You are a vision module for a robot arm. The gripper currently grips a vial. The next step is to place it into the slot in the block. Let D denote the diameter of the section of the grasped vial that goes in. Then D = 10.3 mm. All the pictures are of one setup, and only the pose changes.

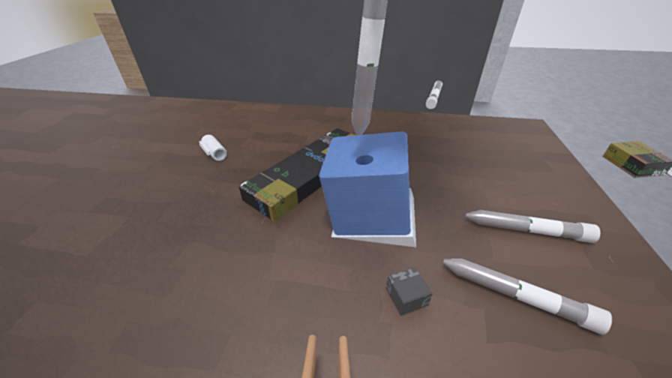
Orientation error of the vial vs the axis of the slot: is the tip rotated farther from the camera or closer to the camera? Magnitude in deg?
0 deg
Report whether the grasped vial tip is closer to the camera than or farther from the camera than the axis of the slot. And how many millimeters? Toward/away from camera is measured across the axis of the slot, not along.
0.0 mm
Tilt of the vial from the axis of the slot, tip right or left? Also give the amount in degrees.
Left, 14 deg
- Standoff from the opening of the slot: 16.8 mm

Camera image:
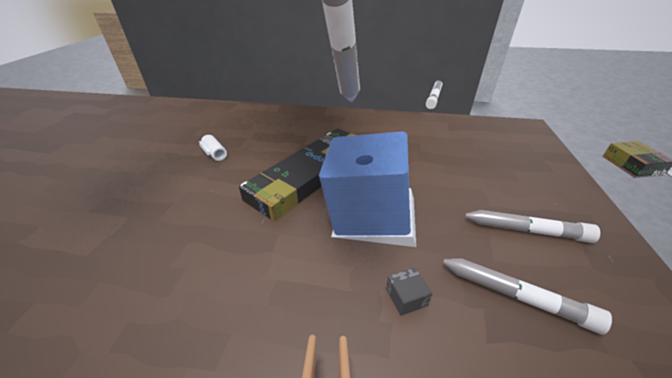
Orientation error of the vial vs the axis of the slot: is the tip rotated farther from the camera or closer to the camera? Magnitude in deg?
Farther, 34 deg
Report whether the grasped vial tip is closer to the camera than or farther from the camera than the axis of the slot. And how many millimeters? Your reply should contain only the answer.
Closer, 0.9 mm
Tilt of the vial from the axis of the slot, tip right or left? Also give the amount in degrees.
Left, 1 deg
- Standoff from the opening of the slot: 39.4 mm

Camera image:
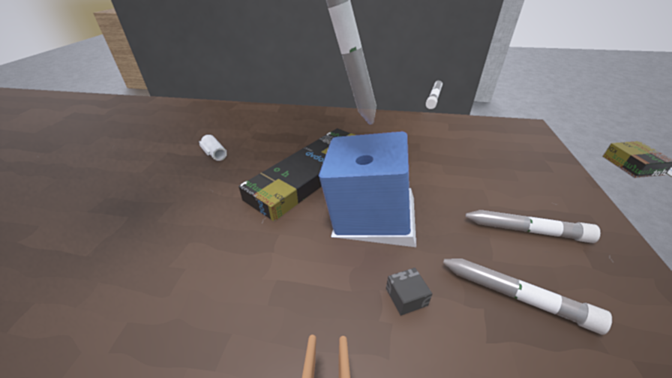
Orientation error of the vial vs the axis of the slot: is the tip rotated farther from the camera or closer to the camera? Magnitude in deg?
Closer, 2 deg
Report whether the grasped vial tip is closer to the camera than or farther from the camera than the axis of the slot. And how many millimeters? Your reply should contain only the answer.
Farther, 0.2 mm
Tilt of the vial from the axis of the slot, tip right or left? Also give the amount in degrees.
Right, 8 deg
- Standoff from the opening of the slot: 23.4 mm

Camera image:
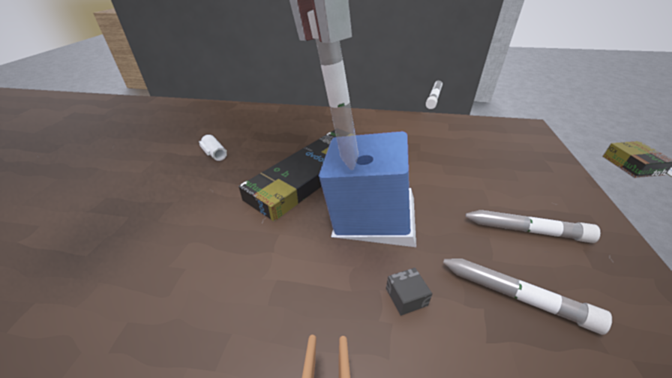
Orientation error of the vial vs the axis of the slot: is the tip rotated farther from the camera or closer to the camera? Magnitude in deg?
0 deg
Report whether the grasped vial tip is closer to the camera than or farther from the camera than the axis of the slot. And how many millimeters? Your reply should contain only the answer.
Closer, 10.9 mm
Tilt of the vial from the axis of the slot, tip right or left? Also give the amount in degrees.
Right, 1 deg
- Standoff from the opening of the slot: 2.3 mm

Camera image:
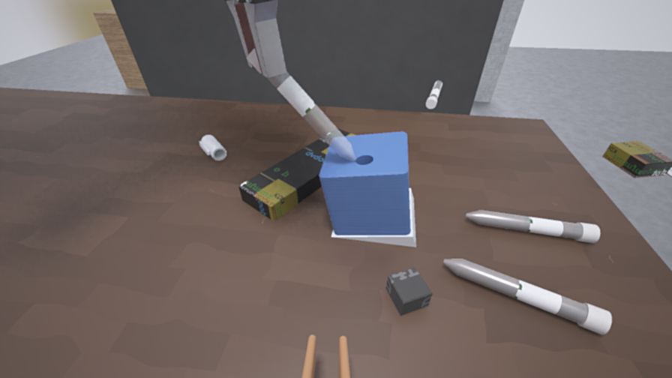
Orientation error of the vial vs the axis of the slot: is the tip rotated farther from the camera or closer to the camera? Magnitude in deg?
Closer, 12 deg
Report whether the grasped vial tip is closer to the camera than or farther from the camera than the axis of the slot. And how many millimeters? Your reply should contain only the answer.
Farther, 0.2 mm
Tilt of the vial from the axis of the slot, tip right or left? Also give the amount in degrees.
Right, 31 deg
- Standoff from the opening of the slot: 0.8 mm

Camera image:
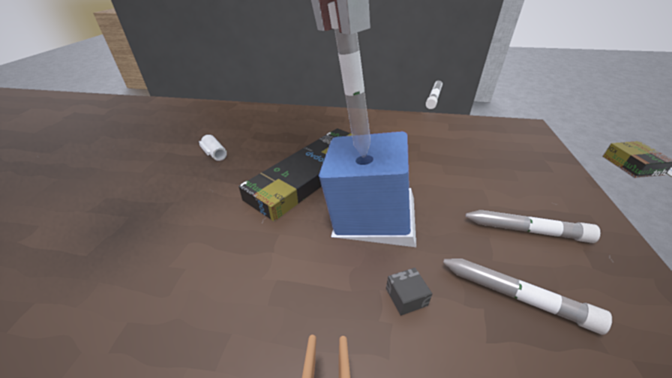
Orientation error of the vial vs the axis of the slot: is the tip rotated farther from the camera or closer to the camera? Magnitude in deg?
0 deg
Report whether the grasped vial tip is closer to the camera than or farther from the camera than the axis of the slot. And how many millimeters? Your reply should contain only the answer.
0.0 mm
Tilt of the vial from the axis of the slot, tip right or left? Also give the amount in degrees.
0 deg
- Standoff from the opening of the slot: 2.7 mm

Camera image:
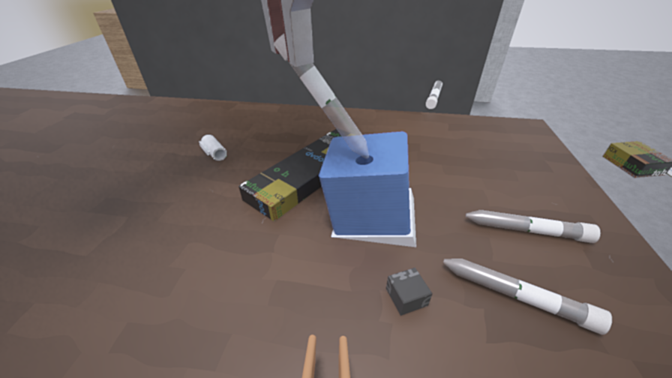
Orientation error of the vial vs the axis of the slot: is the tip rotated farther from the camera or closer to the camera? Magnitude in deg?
Closer, 14 deg
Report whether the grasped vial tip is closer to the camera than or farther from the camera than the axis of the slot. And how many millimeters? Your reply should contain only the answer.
Farther, 1.1 mm
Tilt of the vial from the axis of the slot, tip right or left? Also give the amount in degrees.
Right, 26 deg
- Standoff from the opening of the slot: 0.8 mm

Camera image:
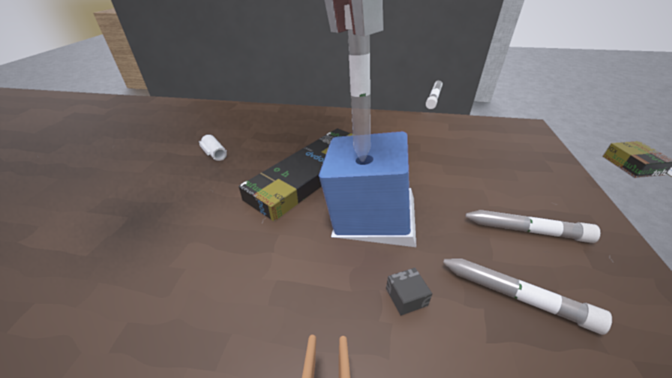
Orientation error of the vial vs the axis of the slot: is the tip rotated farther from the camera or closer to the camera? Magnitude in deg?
Closer, 5 deg
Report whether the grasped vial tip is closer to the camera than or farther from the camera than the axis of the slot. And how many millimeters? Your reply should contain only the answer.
Closer, 0.8 mm
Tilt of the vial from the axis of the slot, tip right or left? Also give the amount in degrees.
Left, 6 deg
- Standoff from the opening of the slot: 0.3 mm
